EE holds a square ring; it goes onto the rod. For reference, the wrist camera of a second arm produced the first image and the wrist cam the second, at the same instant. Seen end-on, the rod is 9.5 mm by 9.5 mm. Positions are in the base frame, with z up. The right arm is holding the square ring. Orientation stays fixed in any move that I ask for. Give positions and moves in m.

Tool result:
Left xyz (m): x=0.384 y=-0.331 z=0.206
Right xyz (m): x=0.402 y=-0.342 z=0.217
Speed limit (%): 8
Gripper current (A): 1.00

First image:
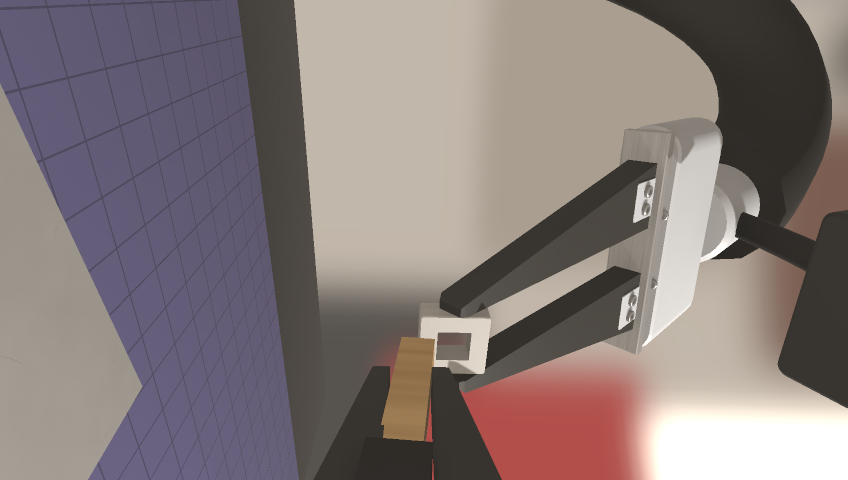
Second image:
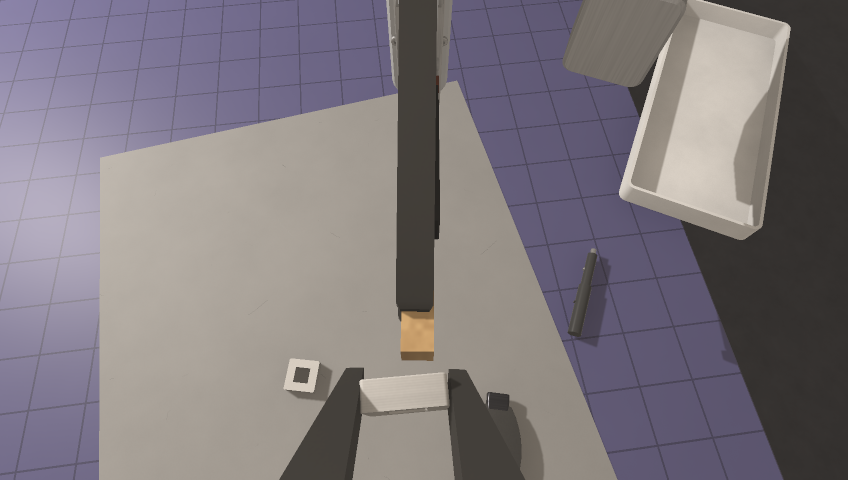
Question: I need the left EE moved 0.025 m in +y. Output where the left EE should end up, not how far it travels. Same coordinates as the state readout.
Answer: x=0.384 y=-0.306 z=0.206
